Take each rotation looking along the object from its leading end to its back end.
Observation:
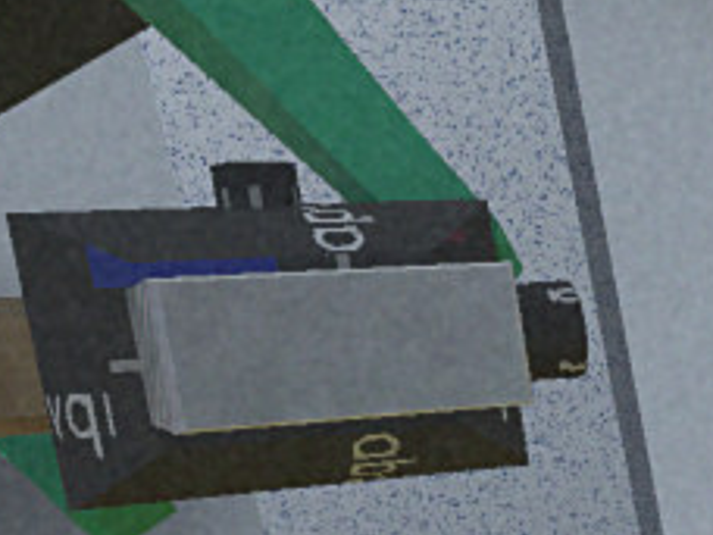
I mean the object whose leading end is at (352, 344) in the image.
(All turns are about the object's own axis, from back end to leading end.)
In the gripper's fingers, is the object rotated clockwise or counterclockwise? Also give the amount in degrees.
clockwise, 31°
